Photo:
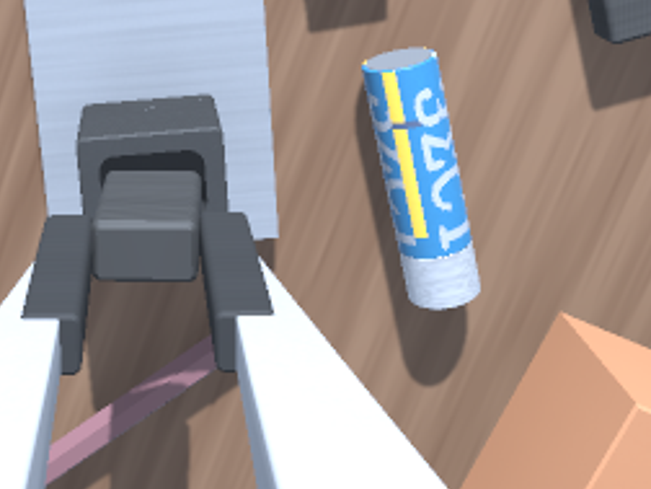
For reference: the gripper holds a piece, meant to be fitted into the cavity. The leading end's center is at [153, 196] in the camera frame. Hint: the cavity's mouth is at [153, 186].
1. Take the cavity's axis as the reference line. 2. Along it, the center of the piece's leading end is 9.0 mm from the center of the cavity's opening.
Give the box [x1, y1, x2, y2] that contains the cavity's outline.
[97, 148, 208, 224]

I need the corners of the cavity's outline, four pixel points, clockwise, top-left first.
[97, 157], [203, 148], [208, 215], [104, 224]

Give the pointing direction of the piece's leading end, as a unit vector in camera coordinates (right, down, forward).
[0.07, -0.24, 0.97]

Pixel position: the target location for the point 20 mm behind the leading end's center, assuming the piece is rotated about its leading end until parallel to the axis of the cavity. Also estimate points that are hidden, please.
[155, 241]

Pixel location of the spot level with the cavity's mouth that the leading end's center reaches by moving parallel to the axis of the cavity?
[153, 179]

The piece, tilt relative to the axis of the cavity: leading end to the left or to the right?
right

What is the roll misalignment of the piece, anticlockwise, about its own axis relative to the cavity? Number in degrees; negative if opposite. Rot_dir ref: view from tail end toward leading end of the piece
-4.0

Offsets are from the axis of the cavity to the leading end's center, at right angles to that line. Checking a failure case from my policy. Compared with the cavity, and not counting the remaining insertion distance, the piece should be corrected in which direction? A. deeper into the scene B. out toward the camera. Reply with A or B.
A

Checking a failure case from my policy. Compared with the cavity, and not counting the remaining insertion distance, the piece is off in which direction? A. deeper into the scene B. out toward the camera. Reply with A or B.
B

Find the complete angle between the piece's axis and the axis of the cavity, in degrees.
4.4°
